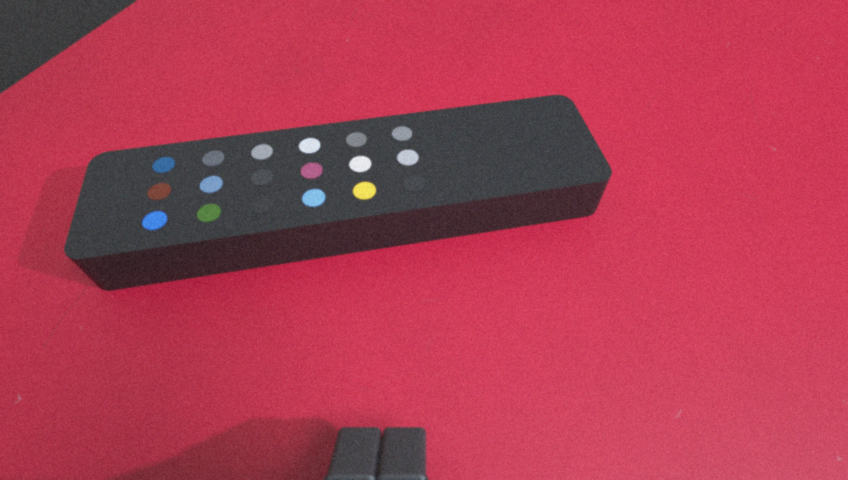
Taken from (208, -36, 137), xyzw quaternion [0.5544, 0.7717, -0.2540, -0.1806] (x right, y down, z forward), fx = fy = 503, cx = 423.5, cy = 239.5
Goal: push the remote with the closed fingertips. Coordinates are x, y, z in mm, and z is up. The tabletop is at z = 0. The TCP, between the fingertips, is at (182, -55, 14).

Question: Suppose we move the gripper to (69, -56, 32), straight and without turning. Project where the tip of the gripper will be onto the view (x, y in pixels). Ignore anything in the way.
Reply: (500, 93)

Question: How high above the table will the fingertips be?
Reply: 32 mm

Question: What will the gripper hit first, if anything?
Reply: Nothing
